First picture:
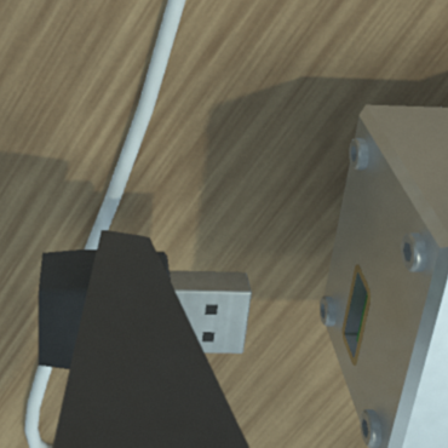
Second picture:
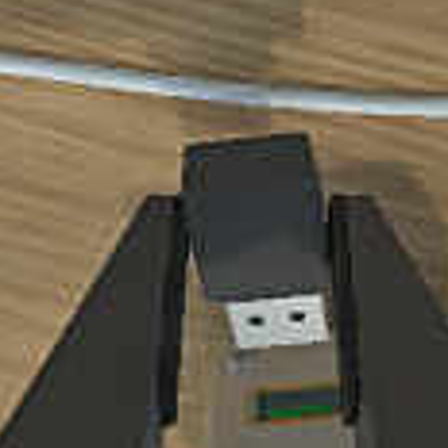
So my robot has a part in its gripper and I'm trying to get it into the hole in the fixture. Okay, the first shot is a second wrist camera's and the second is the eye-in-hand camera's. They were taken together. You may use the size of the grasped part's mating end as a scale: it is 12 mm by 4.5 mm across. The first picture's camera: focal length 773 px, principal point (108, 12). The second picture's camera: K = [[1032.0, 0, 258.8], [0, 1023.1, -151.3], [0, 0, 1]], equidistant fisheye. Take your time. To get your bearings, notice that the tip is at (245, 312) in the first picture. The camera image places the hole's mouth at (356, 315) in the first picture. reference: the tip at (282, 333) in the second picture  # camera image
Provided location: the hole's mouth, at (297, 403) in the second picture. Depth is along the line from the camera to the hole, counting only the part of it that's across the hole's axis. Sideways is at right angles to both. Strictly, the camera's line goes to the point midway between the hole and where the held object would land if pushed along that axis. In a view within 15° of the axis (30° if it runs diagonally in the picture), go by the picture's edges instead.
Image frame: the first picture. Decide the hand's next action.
It's lined up and straight, so slide it straight in.
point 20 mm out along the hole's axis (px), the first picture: (225, 311)
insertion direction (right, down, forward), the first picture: [1.00, 0.04, 0.03]
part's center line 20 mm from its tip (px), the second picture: (260, 229)
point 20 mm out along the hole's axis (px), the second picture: (279, 317)
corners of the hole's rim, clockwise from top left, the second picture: (253, 393), (341, 385), (343, 413), (253, 421)
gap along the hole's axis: 17.0 mm
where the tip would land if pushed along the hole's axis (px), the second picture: (297, 404)
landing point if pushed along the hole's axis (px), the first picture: (356, 316)
